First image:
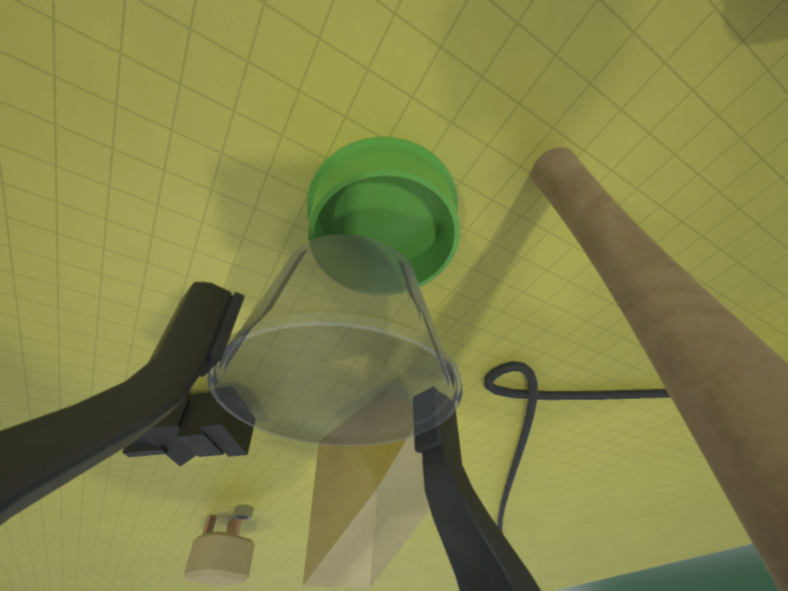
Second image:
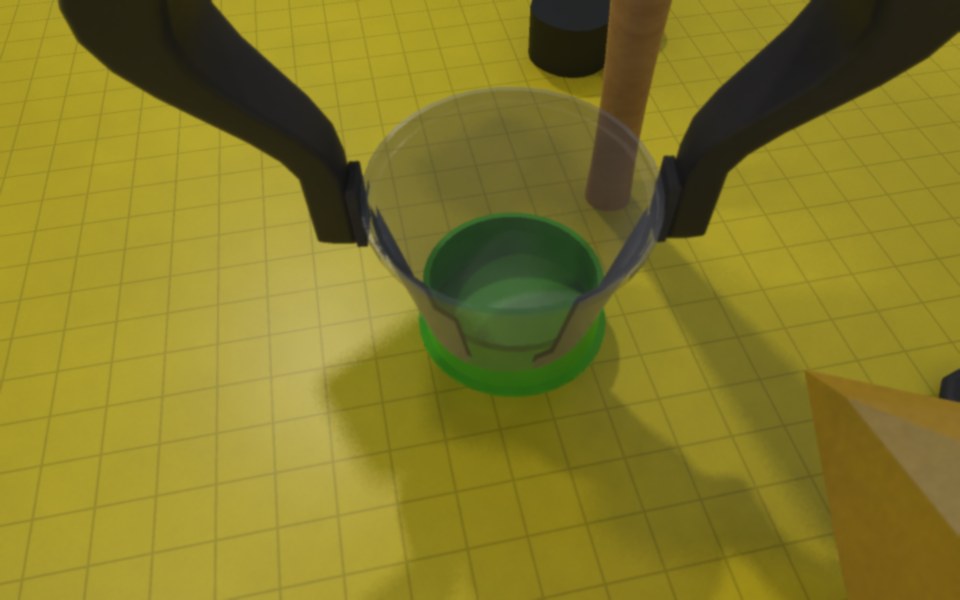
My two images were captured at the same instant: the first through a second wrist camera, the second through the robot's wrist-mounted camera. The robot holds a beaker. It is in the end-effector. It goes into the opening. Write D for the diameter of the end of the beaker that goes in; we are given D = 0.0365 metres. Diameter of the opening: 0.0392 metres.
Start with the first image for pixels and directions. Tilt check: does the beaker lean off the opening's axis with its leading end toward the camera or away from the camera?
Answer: Toward
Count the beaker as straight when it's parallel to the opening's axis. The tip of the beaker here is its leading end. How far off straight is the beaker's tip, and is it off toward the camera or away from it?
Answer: 3.1°, toward the camera
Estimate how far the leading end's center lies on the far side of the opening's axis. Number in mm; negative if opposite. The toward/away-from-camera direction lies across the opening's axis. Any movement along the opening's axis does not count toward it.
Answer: 8.8
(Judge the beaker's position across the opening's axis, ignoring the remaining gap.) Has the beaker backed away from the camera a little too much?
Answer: Yes
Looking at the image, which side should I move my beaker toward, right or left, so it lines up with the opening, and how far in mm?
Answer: Right, 9.6 mm
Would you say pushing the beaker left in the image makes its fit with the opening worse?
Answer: Yes
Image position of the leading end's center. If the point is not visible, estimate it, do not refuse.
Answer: (350, 286)
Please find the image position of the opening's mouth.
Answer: (385, 241)
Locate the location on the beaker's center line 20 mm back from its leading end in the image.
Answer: (344, 346)
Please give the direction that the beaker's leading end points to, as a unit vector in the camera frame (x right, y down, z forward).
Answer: [0.00, -0.73, 0.69]
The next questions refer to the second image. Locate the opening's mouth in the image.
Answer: (513, 276)
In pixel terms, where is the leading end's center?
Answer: (508, 296)
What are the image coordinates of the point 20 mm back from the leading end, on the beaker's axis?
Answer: (510, 236)
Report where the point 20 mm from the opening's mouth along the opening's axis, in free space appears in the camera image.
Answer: (515, 215)
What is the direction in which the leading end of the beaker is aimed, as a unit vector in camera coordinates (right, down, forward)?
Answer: [0.01, 0.56, 0.83]
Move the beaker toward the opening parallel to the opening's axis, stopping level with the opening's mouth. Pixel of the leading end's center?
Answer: (507, 321)
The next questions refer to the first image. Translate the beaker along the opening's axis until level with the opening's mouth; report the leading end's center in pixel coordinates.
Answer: (351, 265)
